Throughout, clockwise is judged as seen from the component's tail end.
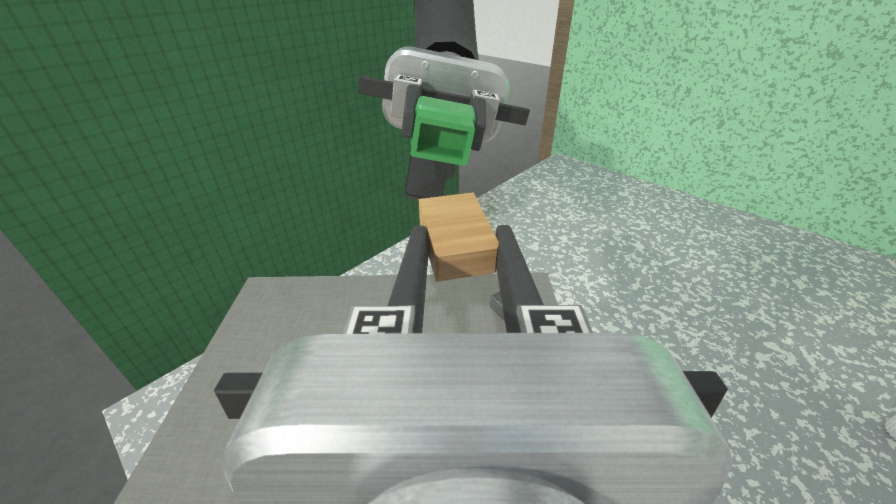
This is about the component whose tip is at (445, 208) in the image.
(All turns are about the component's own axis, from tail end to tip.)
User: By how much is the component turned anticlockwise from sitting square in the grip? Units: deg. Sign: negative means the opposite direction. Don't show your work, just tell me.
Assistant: -1
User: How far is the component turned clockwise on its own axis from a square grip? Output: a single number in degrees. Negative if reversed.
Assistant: 1
